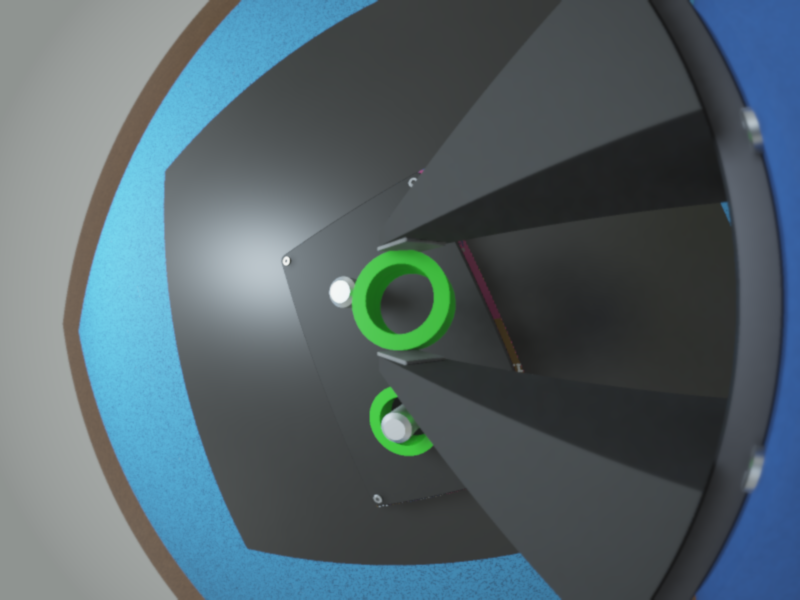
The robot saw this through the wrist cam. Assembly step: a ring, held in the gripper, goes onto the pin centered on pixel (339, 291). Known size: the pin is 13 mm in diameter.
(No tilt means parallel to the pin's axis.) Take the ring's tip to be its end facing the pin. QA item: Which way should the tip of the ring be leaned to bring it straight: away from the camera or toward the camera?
The tip should be leaned 2° toward the camera.
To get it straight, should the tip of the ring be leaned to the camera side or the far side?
Lean it 2° to the camera side.
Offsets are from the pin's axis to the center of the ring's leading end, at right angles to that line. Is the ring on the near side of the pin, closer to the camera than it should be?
Yes
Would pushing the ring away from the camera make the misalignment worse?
No
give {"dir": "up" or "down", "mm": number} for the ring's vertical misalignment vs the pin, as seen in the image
{"dir": "down", "mm": 2}
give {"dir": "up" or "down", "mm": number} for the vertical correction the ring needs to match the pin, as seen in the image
{"dir": "up", "mm": 2}
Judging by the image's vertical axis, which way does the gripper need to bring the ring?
Up
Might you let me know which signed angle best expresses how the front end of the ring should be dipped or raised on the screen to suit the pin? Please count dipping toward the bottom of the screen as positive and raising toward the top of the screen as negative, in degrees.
-7°
